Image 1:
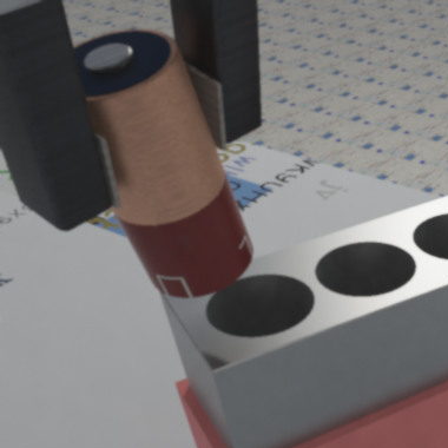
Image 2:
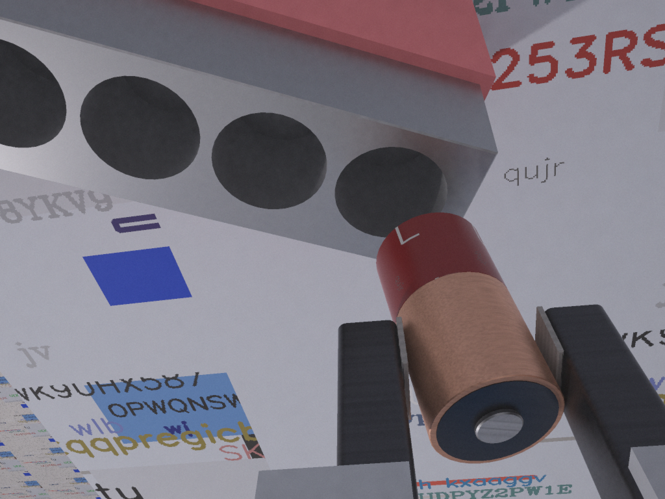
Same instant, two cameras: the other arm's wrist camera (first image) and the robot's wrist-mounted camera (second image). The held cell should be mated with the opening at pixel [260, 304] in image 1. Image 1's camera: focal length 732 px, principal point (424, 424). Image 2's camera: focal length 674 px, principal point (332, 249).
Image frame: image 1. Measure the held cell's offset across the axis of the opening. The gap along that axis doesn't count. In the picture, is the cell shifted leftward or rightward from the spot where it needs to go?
It's shifted leftward.
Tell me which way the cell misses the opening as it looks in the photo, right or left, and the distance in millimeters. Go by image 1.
Left, 11.7 millimeters
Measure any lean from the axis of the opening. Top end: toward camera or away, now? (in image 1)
toward
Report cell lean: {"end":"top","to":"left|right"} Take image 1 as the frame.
{"end":"top","to":"left"}
